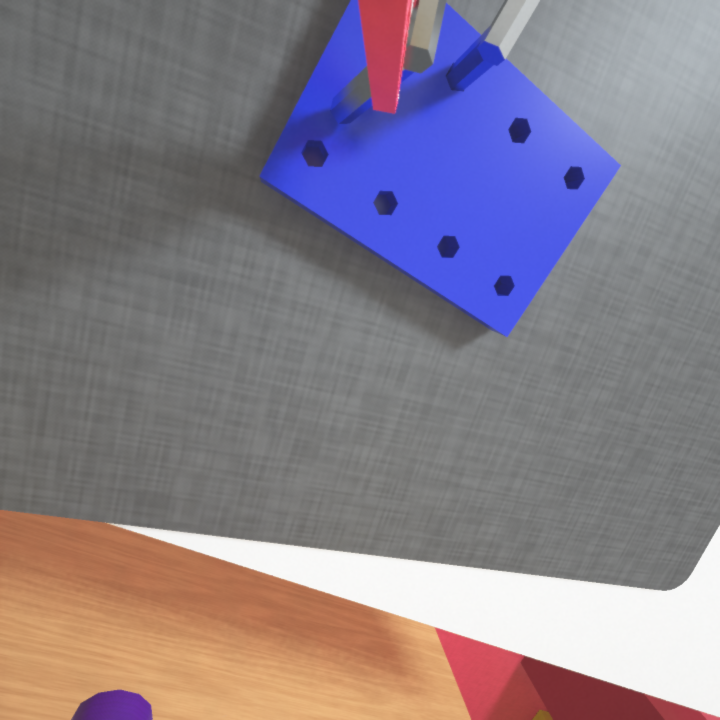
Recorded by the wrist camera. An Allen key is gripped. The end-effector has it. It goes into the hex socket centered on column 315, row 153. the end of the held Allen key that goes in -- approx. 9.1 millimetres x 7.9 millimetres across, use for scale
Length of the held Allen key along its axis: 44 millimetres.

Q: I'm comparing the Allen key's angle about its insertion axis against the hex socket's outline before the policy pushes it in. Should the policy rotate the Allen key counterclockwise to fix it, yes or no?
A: No.

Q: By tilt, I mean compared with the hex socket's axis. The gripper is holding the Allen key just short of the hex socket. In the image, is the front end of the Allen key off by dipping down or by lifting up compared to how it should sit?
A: down

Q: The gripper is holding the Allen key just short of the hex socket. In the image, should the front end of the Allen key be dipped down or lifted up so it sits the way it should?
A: up

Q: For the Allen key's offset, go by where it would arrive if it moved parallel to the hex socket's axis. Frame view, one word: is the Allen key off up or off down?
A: up

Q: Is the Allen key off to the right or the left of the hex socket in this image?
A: The right

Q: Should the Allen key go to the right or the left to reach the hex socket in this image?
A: The left

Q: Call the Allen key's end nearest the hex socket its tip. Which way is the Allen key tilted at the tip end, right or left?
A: Left

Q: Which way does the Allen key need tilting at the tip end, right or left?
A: Right

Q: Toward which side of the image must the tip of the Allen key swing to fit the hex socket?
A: Right
